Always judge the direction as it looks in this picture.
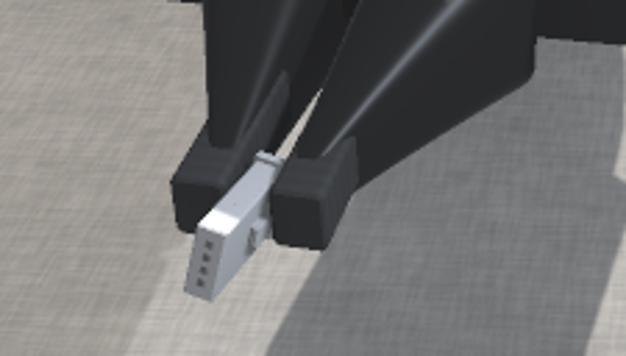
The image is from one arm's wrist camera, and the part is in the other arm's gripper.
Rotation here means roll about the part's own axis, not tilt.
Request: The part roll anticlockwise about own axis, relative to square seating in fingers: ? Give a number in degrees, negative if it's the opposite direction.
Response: -13
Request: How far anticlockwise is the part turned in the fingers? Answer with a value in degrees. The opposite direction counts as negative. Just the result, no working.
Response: -13
